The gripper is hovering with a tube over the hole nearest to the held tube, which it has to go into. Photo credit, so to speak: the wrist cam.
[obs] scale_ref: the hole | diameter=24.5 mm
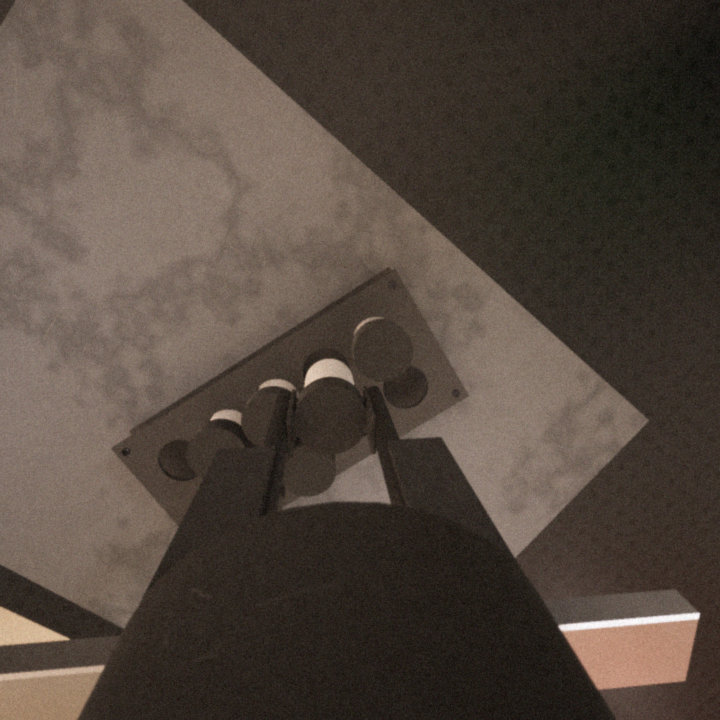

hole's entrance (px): (326, 371)
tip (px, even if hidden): (329, 381)
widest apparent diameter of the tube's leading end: 43 px
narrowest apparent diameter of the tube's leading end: 40 px
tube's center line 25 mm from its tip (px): (329, 398)
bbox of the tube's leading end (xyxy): [307, 360, 350, 401]
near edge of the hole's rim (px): (325, 348)
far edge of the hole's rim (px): (327, 393)
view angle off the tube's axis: 17 deg
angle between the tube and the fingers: 0 deg
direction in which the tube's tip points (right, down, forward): [-0.08, -0.25, 0.96]
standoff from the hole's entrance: 17 mm
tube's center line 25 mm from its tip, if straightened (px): (329, 398)
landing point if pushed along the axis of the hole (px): (328, 371)

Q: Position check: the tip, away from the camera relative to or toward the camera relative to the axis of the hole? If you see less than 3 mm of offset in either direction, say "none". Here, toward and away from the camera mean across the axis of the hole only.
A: none

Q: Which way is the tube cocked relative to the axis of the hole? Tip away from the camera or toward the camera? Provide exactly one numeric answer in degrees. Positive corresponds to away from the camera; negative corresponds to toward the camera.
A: 0

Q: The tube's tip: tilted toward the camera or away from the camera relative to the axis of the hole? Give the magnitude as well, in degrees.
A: 0 deg
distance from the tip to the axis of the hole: 1 mm
